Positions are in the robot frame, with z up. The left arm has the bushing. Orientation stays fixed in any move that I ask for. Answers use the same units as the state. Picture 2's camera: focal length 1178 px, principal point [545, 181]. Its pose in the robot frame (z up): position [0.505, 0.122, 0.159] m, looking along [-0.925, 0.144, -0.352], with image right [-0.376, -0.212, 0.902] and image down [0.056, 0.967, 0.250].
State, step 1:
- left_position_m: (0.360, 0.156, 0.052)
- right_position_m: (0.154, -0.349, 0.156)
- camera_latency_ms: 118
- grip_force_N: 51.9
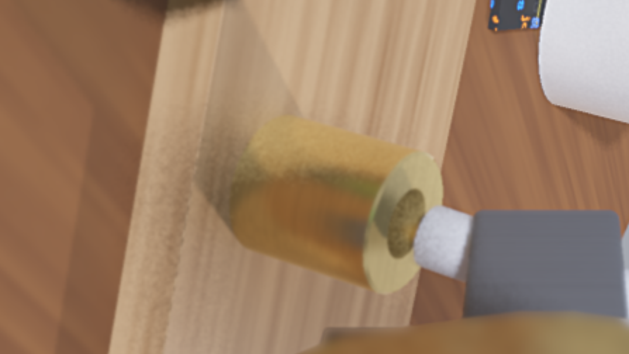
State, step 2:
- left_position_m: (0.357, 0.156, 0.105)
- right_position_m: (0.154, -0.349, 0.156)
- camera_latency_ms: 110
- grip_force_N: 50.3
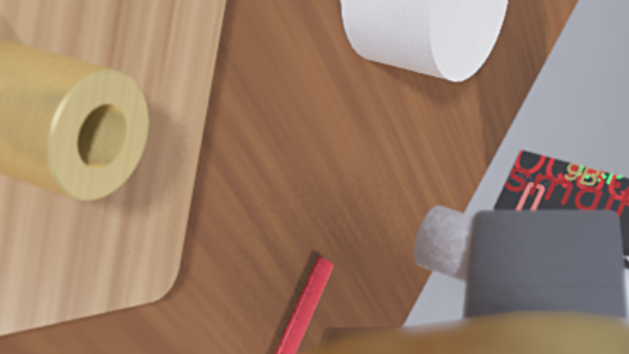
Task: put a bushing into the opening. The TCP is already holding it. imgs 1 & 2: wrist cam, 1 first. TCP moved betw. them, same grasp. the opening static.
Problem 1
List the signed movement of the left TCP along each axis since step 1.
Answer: (-0.003, 0.000, 0.053)
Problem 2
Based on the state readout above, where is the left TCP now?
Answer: (0.357, 0.156, 0.105)
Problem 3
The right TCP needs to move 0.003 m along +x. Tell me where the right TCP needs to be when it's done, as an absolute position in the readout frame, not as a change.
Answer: (0.157, -0.349, 0.156)
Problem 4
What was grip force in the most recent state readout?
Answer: 50.3 N
